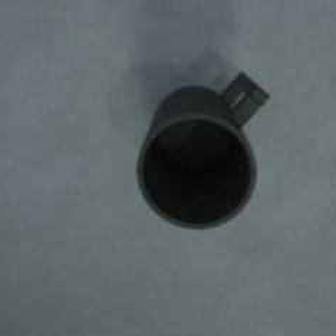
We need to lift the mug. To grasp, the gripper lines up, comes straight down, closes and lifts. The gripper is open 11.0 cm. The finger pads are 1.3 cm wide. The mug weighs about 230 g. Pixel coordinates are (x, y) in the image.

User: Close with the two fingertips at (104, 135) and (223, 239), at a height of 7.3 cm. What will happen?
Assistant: It slips out as the fingers close.
